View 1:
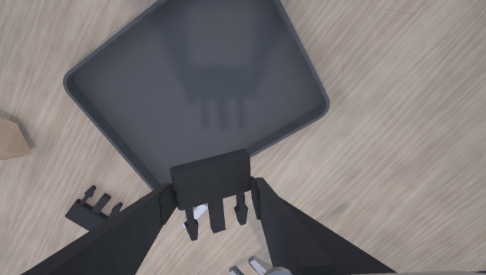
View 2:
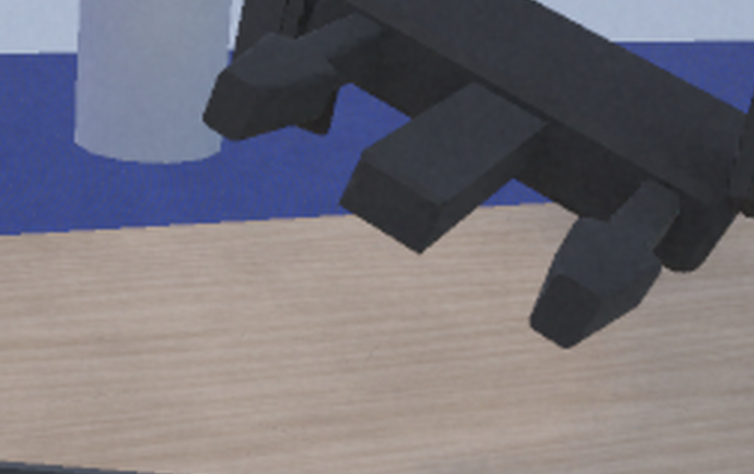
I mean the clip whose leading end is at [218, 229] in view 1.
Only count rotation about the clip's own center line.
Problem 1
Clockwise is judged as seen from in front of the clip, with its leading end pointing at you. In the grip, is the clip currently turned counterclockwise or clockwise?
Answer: clockwise
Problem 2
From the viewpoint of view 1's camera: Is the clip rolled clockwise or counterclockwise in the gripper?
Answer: counterclockwise
